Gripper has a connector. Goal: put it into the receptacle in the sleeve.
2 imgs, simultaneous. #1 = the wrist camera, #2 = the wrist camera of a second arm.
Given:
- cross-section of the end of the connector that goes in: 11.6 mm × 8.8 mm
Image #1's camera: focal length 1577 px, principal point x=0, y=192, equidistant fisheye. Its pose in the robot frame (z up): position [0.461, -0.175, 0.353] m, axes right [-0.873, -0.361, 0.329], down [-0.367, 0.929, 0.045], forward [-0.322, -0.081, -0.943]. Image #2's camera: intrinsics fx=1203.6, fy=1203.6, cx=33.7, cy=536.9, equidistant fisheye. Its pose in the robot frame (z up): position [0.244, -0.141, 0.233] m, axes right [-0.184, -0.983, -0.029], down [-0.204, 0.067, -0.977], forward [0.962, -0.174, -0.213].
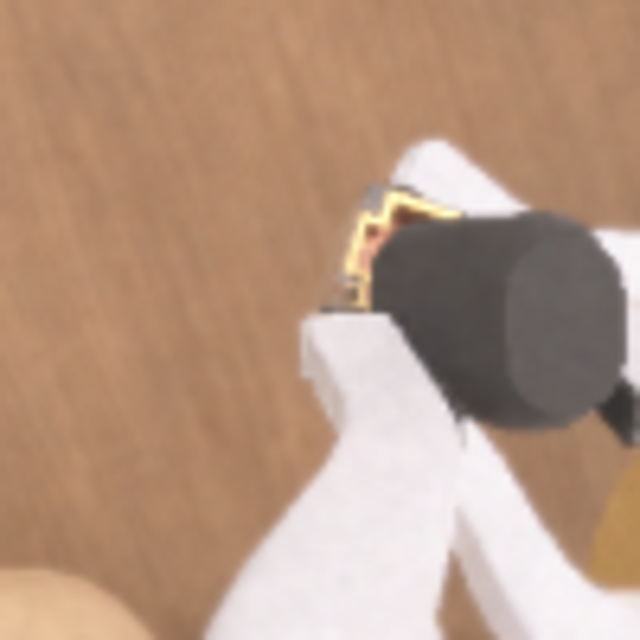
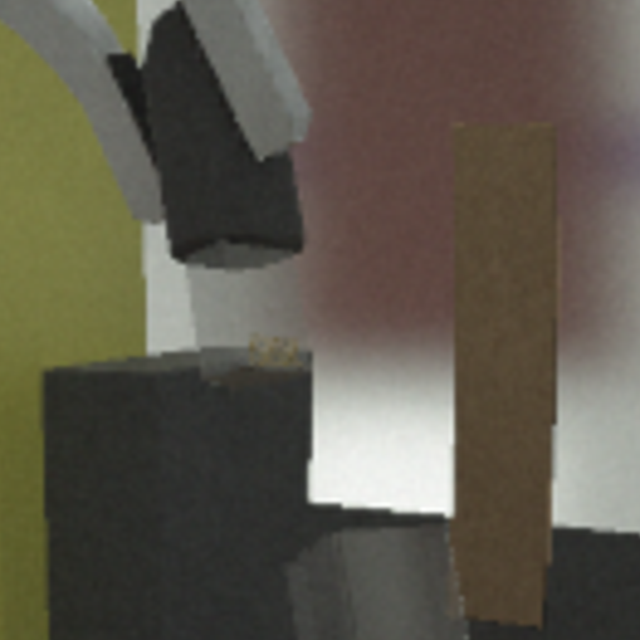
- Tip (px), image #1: x=387, y=306
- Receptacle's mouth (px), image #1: x=407, y=259
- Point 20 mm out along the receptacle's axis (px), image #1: x=431, y=240
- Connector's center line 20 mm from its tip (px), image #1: x=452, y=313
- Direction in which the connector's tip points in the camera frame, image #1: [-0.05, 0.04, 1.00]
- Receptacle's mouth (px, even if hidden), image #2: x=364, y=547
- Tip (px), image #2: x=257, y=377
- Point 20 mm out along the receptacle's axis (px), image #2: x=330, y=380
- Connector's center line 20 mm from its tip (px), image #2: x=233, y=213
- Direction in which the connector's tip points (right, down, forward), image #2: [0.11, 0.99, -0.08]
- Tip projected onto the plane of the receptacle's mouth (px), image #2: x=291, y=557
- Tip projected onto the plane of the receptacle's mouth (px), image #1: x=366, y=319
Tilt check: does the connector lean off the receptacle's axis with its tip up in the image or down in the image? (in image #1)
Up
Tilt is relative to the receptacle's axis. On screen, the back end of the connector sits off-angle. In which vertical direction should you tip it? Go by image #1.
Up
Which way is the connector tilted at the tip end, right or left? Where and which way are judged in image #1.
Left
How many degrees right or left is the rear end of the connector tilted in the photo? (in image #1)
10° right.
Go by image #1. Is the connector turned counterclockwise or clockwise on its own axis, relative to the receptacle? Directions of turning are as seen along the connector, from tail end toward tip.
Counterclockwise
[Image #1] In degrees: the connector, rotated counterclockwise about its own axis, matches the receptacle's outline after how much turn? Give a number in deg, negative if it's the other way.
-20
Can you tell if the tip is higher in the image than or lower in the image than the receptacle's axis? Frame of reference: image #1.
Lower
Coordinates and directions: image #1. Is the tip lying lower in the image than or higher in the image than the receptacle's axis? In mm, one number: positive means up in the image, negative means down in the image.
-6.7
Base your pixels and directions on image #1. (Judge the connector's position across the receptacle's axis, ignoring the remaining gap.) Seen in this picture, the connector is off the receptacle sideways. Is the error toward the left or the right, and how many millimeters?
Toward the left, 4.9 mm
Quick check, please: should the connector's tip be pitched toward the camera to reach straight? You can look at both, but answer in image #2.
Yes
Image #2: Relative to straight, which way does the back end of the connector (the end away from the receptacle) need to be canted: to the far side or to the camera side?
Far side
